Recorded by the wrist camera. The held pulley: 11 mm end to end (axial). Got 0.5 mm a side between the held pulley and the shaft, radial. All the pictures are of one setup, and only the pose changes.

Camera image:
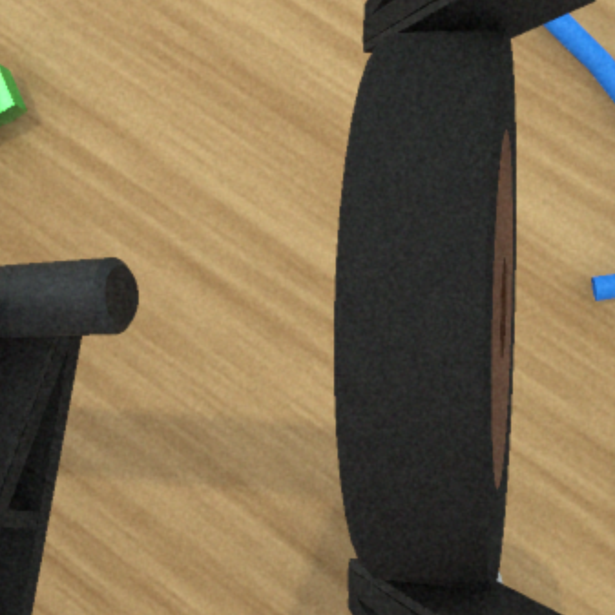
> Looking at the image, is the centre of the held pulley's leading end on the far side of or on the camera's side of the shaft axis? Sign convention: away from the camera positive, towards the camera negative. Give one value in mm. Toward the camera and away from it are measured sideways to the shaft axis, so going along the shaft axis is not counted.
0.0
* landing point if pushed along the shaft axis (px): [123, 315]
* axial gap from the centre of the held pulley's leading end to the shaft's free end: 30.5 mm

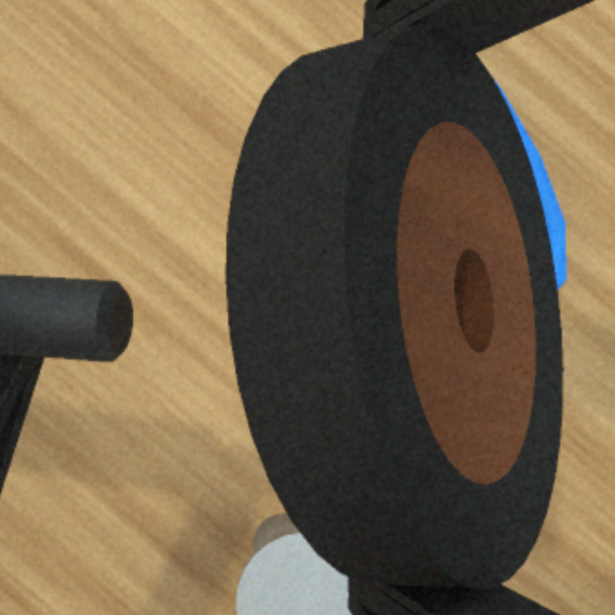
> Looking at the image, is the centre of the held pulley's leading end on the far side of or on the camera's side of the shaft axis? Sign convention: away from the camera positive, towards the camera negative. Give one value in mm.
0.5
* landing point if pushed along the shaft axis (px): [124, 297]
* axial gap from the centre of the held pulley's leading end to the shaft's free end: 25.4 mm

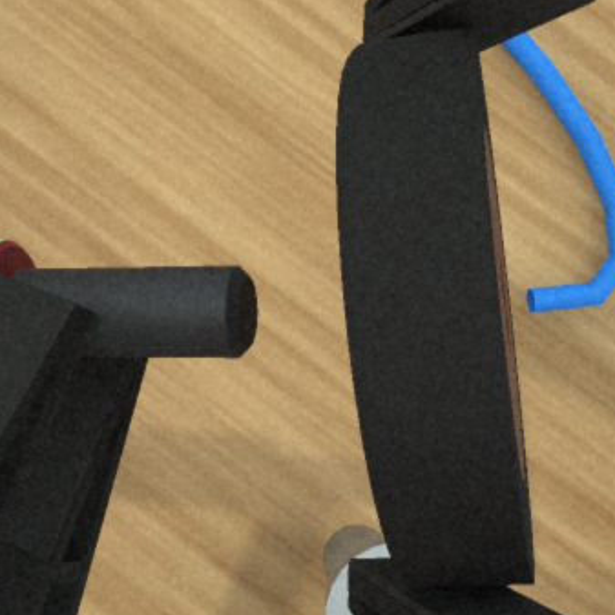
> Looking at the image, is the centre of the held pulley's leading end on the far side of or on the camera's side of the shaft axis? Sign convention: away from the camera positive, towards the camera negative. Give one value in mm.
8.2
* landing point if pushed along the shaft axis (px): [270, 313]
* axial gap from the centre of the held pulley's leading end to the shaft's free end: 11.5 mm

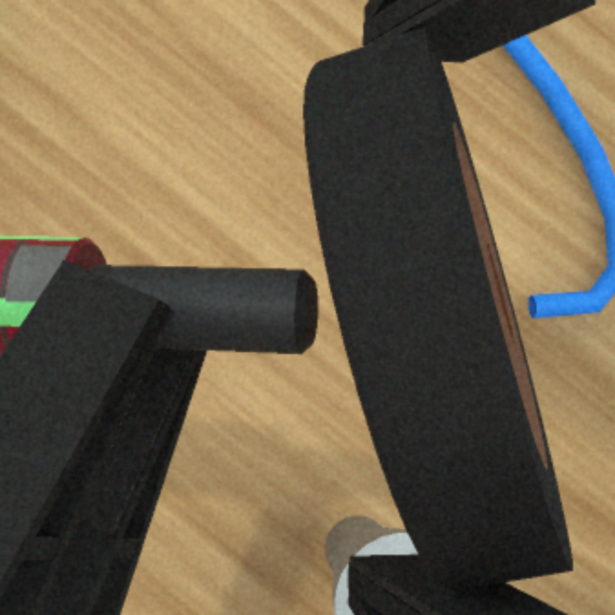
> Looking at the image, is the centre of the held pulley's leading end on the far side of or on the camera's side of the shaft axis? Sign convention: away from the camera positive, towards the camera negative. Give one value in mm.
-2.4
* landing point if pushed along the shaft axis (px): [307, 318]
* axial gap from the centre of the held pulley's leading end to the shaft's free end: 7.6 mm

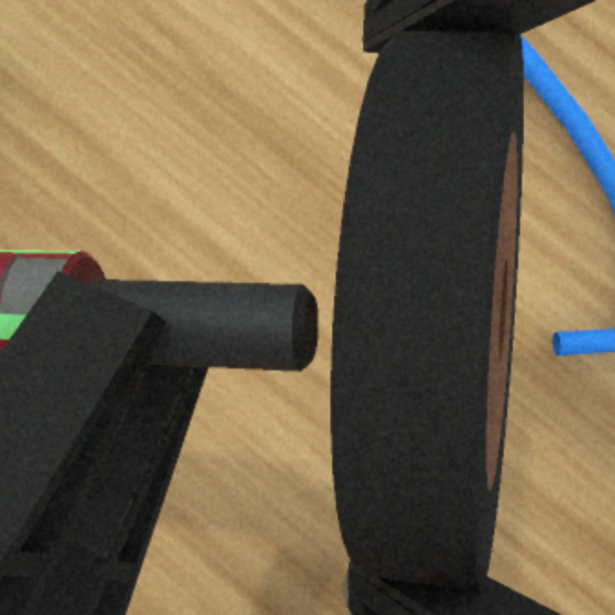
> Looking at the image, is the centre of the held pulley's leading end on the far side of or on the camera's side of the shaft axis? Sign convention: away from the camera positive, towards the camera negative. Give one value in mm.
0.6
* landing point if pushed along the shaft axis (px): [313, 300]
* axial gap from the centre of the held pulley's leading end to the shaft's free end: 7.0 mm

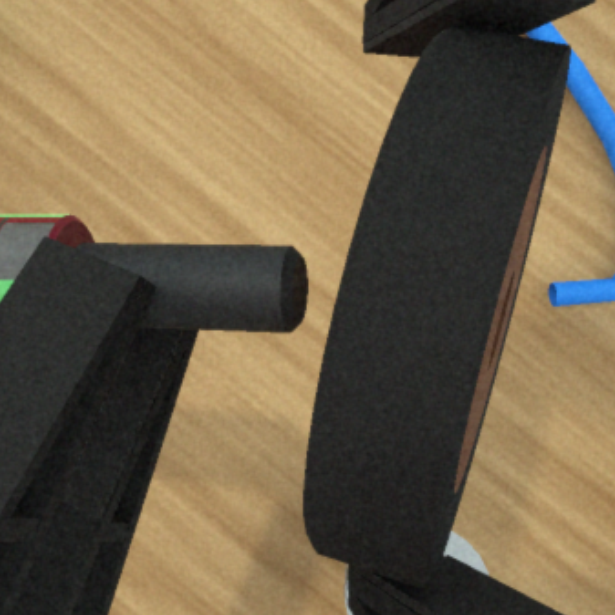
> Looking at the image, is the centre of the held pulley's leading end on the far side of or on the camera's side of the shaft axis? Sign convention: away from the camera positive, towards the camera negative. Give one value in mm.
1.4
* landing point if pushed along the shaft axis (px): [303, 289]
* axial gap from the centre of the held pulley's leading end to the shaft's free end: 8.1 mm

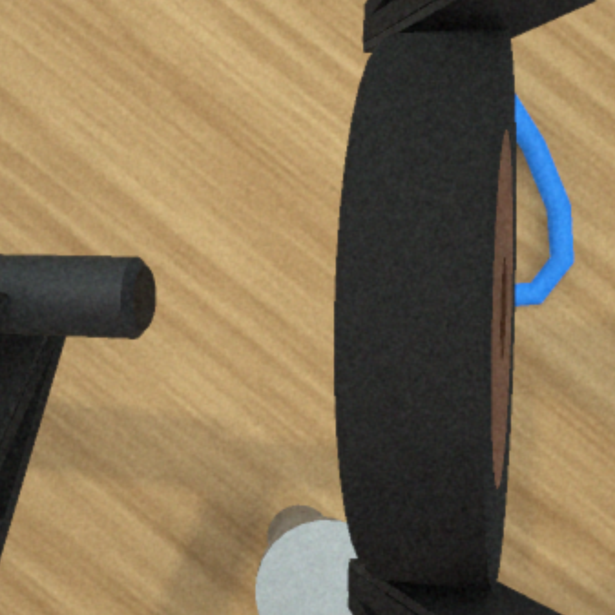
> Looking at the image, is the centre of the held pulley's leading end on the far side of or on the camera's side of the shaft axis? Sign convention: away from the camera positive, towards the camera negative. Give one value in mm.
0.0
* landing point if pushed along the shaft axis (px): [144, 298]
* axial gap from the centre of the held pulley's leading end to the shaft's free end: 24.7 mm
